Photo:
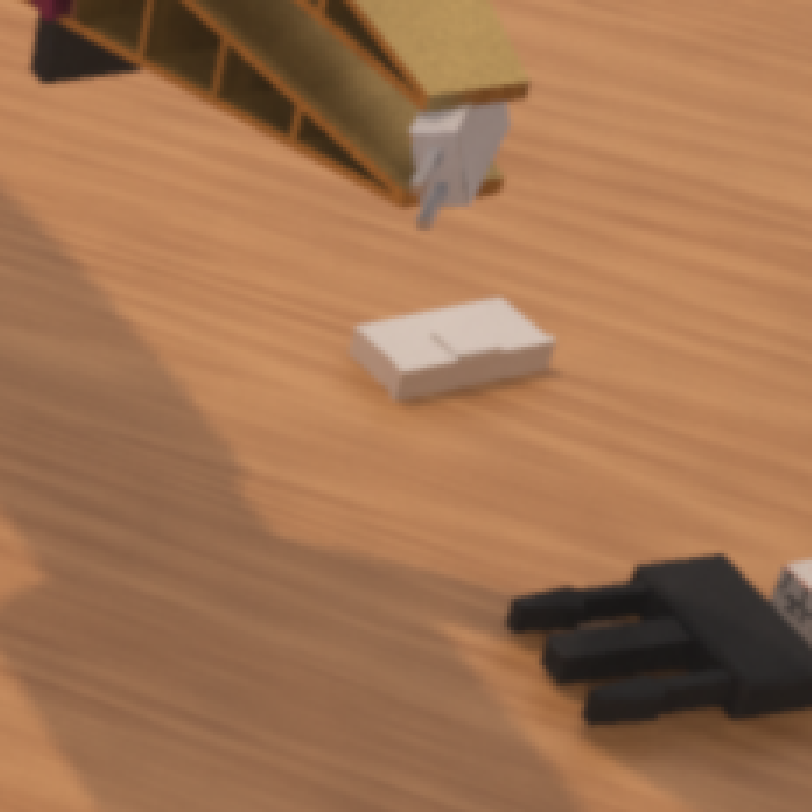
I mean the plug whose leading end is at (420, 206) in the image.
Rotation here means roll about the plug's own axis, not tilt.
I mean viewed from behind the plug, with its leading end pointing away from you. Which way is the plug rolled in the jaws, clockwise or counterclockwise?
Clockwise
